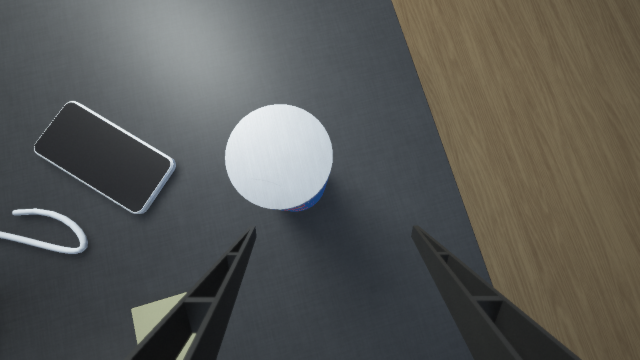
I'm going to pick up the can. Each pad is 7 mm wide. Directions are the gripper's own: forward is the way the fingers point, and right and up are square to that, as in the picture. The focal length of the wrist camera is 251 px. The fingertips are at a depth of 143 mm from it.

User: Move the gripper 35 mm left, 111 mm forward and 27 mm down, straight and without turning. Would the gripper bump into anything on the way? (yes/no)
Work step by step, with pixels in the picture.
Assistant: Path of the gripper's tip: (334, 231) to (291, 191)
Height above the table: 127 mm to 18 mm
Nothing is in the way.
Answer: no
